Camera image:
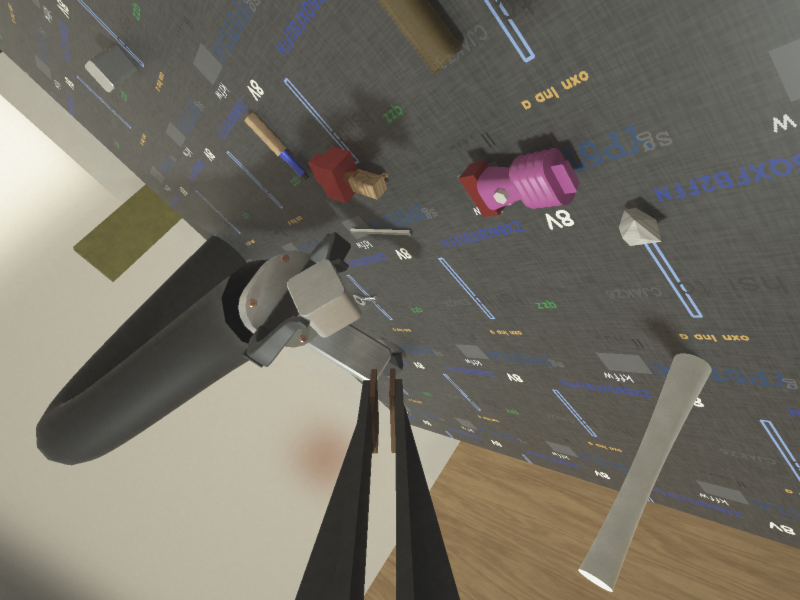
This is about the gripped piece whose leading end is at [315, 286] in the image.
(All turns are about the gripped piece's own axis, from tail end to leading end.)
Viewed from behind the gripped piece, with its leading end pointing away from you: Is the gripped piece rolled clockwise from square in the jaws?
No
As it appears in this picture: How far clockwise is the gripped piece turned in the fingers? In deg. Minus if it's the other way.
31
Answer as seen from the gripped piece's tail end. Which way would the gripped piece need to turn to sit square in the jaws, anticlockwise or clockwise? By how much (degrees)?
Clockwise, 31 degrees
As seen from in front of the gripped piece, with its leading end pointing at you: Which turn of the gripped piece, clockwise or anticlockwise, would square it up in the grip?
Anticlockwise
